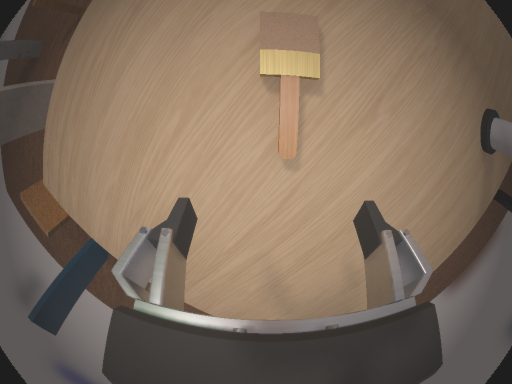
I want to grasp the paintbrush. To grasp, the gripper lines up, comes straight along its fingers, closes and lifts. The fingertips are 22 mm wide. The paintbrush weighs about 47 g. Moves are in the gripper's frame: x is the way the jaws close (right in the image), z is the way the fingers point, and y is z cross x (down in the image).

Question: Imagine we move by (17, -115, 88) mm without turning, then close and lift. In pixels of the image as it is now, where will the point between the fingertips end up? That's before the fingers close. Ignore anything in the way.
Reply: (299, 17)

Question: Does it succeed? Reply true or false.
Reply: false

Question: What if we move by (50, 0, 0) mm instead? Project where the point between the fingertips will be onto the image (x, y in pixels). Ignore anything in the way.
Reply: (351, 211)

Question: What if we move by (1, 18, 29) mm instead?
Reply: (277, 196)

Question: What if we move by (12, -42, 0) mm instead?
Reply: (311, 155)

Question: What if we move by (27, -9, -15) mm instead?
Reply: (329, 222)
